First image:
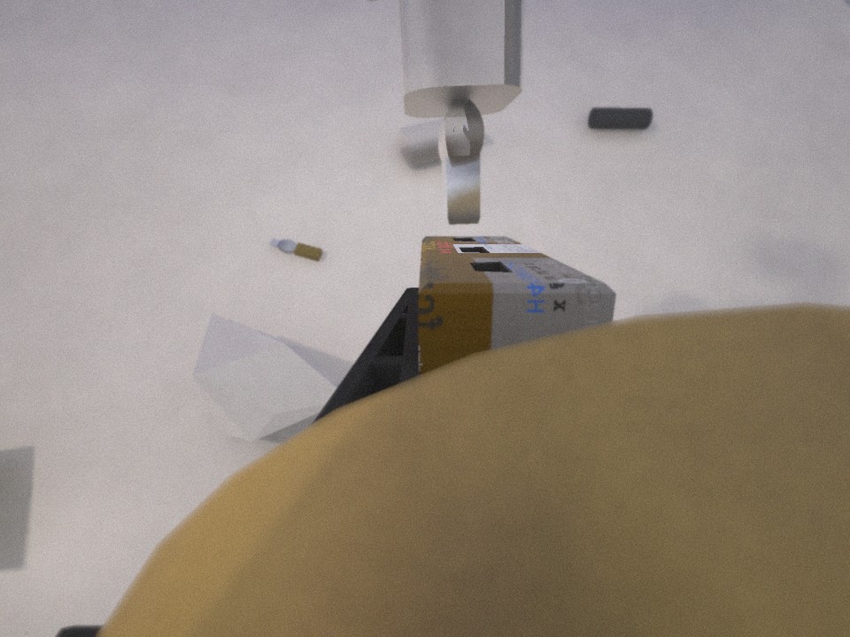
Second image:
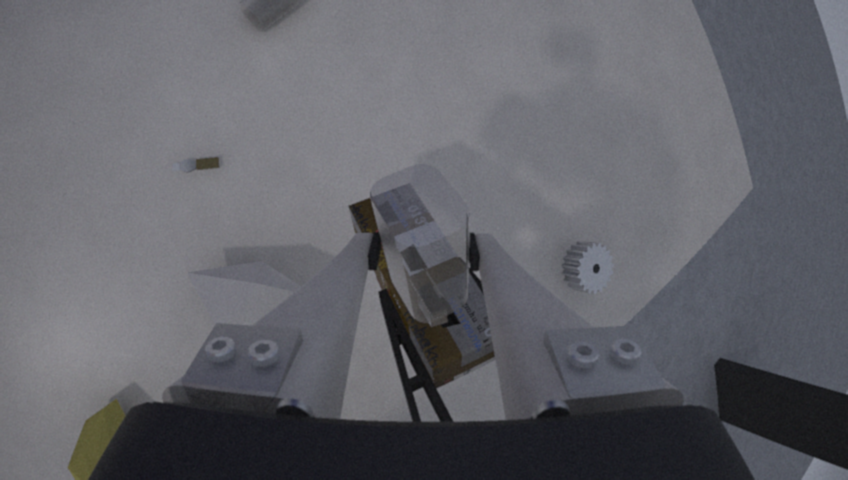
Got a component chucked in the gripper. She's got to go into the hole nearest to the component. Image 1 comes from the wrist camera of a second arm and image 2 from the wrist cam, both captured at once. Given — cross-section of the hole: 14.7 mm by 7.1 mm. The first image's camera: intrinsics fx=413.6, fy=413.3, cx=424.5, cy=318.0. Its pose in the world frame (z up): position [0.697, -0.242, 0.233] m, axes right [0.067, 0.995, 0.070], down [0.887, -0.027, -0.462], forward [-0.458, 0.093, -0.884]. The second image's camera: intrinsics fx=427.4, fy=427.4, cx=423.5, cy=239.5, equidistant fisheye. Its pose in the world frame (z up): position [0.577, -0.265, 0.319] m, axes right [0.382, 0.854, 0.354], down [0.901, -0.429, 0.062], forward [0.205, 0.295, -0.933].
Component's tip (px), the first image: (460, 222)
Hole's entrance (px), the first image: (489, 266)
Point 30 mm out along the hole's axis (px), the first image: (495, 121)
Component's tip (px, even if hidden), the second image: (432, 313)
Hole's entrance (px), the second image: (444, 313)
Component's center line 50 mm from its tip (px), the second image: (422, 238)
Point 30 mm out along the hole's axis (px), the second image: (445, 274)
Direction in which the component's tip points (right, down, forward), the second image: [0.07, 0.59, 0.80]
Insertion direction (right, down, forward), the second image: [0.03, 0.61, 0.79]
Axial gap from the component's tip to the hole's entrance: 9.8 mm
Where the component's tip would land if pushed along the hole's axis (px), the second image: (432, 324)
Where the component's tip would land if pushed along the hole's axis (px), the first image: (459, 268)

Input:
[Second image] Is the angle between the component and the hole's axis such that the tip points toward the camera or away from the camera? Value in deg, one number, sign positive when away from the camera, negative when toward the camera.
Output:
1

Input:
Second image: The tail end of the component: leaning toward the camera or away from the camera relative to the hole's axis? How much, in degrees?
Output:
Toward, 1°

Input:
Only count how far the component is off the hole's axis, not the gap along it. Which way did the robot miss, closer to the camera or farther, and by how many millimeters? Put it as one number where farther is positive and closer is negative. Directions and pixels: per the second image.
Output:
-5.5 mm

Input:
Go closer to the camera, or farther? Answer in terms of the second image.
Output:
Farther.

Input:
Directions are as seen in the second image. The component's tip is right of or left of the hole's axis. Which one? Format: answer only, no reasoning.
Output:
Left

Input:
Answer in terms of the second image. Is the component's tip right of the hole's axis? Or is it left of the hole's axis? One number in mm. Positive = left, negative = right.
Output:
5.0

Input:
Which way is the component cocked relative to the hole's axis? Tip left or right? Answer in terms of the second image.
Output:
Right

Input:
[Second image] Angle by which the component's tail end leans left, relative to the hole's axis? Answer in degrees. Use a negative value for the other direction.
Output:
2
